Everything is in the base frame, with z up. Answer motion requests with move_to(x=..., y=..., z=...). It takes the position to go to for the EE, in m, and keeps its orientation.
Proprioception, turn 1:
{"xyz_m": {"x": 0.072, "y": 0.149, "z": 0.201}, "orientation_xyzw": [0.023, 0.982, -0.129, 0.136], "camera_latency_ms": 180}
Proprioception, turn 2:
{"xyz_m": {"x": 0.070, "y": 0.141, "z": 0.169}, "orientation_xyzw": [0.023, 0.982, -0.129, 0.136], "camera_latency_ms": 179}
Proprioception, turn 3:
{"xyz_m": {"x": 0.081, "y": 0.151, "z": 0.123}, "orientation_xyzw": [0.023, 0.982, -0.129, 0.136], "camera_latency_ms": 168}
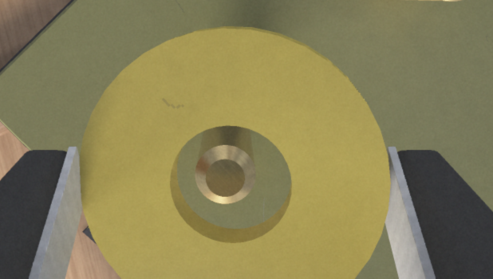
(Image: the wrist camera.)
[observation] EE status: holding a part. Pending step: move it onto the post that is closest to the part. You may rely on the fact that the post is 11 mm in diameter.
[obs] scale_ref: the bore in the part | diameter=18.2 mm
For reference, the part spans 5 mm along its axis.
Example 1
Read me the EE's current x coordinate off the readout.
0.081 m

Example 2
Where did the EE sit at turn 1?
{"x": 0.072, "y": 0.149, "z": 0.201}
